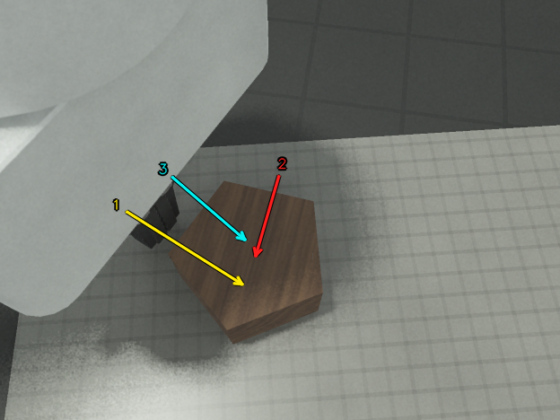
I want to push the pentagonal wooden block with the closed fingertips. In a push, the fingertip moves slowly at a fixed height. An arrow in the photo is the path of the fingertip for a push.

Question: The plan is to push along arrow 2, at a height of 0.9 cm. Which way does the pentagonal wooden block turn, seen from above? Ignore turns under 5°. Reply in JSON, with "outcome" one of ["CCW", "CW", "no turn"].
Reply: {"outcome": "no turn"}
